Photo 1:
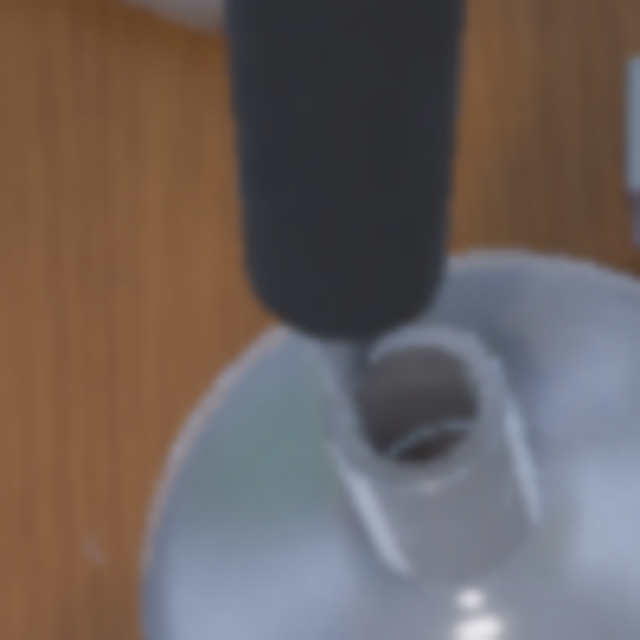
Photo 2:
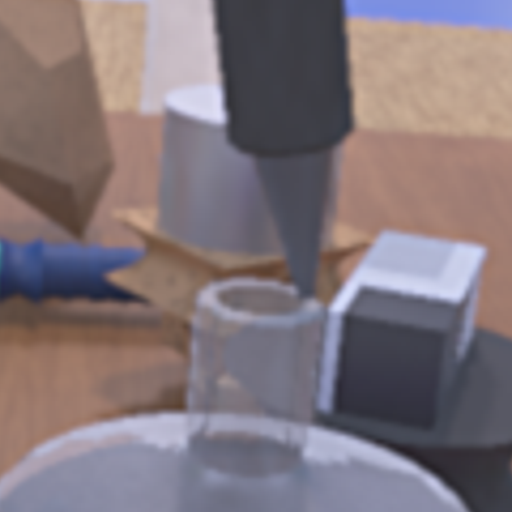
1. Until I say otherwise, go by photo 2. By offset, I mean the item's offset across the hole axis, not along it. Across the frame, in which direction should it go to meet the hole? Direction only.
left

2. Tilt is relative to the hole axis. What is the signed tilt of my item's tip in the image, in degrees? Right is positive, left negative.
11°

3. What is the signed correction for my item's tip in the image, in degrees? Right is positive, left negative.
-11°

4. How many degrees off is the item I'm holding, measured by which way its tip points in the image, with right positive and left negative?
11°

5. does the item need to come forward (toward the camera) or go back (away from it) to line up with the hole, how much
back, 1.2 mm

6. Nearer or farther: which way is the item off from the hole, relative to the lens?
Nearer
